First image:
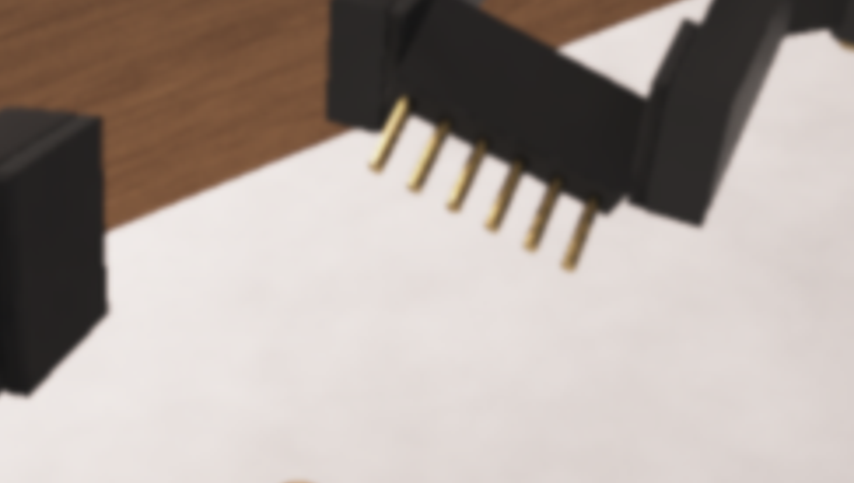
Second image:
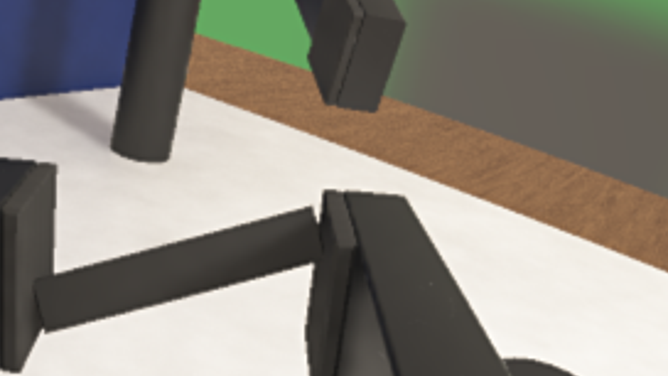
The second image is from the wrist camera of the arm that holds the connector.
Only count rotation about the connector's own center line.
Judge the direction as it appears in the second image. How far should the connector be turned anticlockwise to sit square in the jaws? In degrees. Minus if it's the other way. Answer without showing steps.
-20
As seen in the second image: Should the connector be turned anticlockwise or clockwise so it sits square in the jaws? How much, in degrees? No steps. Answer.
clockwise, 20 deg
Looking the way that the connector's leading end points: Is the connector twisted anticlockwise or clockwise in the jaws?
anticlockwise
